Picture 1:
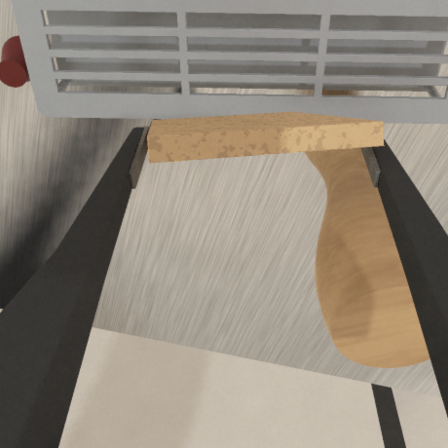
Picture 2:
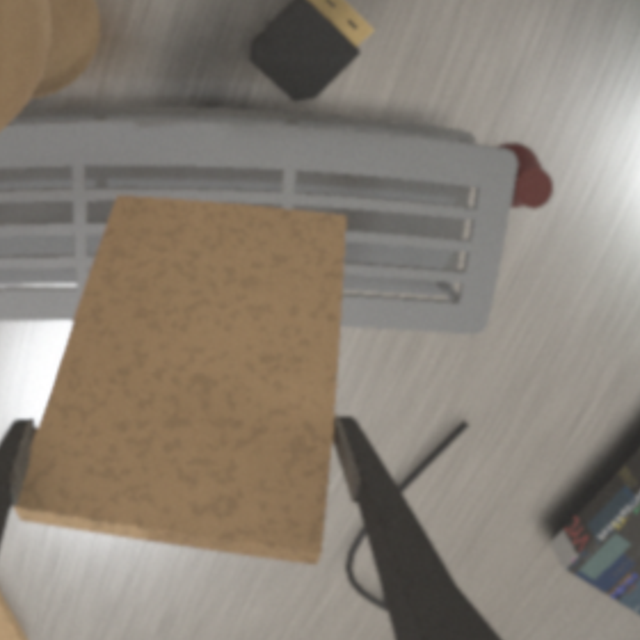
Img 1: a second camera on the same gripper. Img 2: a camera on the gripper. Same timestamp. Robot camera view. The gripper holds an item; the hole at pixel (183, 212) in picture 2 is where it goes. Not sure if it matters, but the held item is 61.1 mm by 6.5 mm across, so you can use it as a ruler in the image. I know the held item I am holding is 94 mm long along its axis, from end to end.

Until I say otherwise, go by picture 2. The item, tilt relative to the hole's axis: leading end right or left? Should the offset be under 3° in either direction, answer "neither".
Right

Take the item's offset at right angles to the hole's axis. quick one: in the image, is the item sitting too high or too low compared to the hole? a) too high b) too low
a

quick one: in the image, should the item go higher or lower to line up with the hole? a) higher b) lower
b

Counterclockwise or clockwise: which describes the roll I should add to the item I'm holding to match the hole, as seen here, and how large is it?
Clockwise, 2°.

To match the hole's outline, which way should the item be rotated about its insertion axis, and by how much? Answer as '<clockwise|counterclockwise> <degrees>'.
clockwise 2

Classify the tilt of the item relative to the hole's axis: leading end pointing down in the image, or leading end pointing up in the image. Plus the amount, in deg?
27° up

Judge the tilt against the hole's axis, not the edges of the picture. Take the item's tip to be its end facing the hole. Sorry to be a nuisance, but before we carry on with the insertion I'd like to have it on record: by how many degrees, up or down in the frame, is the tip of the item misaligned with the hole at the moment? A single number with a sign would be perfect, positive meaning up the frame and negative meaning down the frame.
+27°
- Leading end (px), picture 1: (224, 123)
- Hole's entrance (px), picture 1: (252, 68)
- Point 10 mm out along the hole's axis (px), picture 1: (252, 77)
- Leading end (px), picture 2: (230, 211)
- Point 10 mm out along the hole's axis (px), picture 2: (183, 220)
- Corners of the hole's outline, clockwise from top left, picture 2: (85, 200), (281, 204), (279, 226), (85, 223)
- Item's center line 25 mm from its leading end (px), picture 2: (216, 278)
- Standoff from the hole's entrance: 36.3 mm
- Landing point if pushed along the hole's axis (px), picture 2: (222, 183)
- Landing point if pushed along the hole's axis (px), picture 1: (227, 86)
